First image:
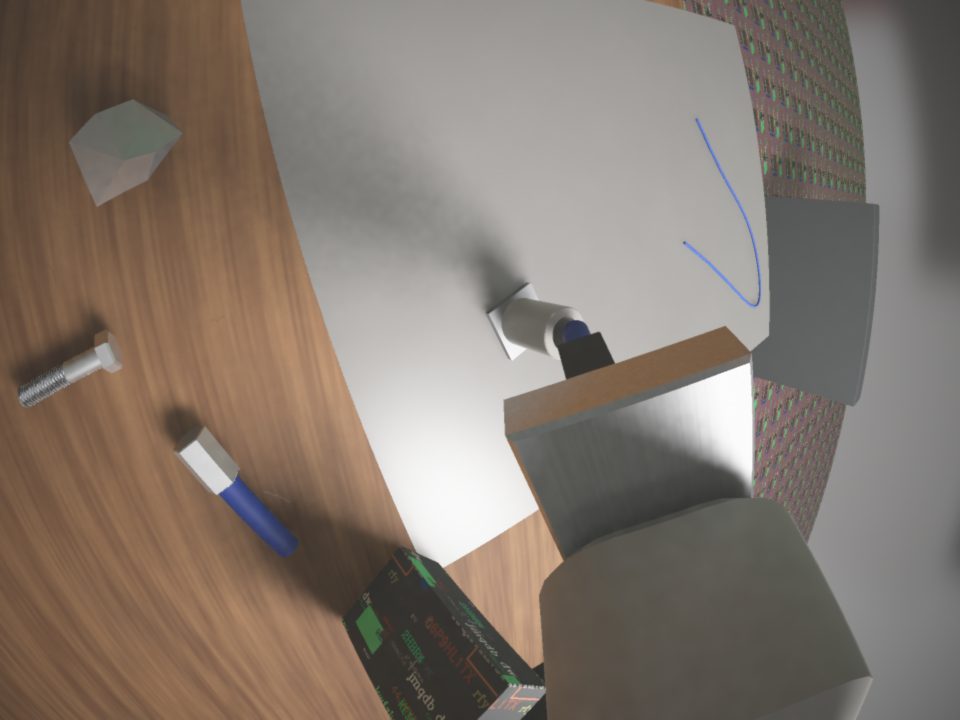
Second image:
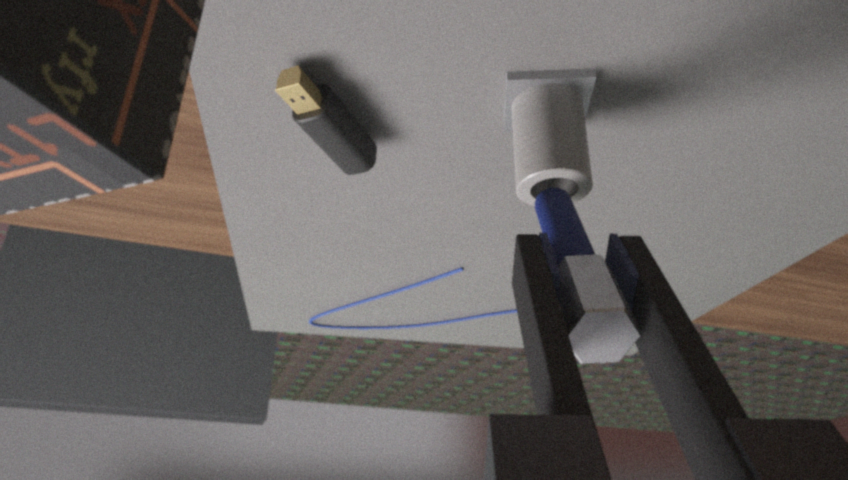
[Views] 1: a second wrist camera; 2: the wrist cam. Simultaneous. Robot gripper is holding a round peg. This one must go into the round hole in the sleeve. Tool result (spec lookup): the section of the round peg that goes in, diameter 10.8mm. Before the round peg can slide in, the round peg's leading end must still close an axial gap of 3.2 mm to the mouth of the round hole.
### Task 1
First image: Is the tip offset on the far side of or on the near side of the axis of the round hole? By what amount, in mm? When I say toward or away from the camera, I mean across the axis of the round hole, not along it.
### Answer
2 mm to the far side
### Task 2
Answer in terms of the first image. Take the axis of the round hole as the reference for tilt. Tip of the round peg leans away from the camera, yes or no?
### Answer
Yes
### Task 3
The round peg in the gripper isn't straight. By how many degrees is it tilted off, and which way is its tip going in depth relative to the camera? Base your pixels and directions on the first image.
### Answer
27°, tip away from the camera
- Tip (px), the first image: (575, 332)
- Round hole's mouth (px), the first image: (565, 333)
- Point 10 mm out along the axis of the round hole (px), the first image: (582, 338)
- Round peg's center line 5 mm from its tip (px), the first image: (577, 337)
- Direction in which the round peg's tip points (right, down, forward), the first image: [0.02, -0.49, 0.87]
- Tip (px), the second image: (552, 204)
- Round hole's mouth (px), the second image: (554, 190)
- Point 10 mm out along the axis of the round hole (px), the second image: (556, 220)
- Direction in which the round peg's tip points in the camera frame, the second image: [0.02, -0.49, 0.87]
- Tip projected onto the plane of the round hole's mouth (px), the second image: (552, 194)
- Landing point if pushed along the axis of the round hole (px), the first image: (570, 330)
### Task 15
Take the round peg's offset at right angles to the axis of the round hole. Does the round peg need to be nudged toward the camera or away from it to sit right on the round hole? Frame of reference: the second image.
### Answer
Toward it
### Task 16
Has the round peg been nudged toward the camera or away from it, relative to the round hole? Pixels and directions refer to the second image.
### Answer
Away from it
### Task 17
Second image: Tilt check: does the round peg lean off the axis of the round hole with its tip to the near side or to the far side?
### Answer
Far side
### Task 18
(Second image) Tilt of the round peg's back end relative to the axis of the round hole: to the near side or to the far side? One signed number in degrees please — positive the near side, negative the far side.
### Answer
34
